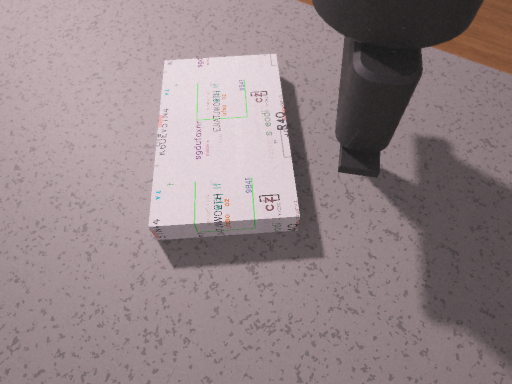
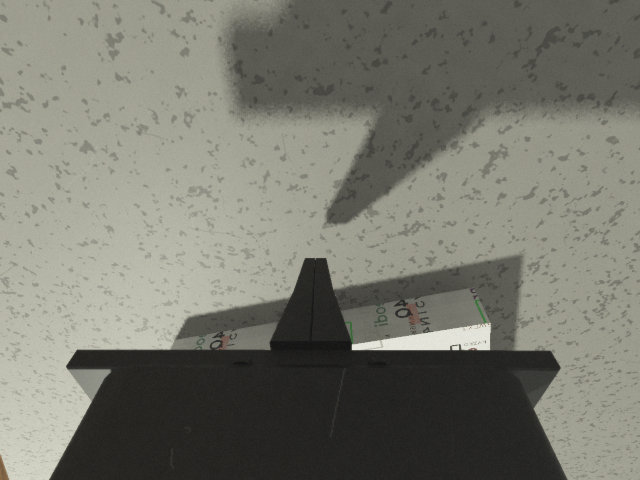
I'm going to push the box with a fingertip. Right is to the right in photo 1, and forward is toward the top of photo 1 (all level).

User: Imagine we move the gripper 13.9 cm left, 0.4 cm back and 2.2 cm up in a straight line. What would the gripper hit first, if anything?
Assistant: The box
